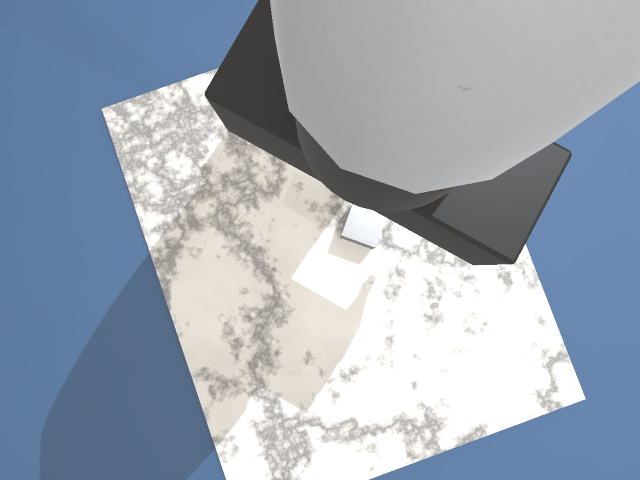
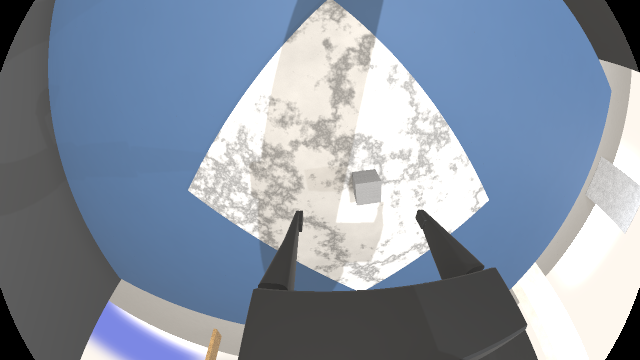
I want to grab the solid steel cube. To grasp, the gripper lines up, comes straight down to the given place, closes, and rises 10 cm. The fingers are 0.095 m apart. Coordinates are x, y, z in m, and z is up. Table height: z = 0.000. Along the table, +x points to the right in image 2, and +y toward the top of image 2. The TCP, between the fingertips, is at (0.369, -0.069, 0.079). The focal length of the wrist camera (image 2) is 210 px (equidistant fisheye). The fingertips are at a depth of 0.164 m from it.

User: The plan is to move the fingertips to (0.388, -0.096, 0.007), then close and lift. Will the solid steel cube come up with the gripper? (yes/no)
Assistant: yes

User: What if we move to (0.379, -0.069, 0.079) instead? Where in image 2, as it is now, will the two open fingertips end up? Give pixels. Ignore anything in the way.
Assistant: (315, 215) and (426, 212)

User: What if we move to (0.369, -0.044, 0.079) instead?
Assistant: (301, 187) and (423, 188)

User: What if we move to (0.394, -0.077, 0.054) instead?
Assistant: (333, 204) and (427, 203)

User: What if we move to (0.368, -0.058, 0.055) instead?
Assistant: (303, 187) and (408, 187)
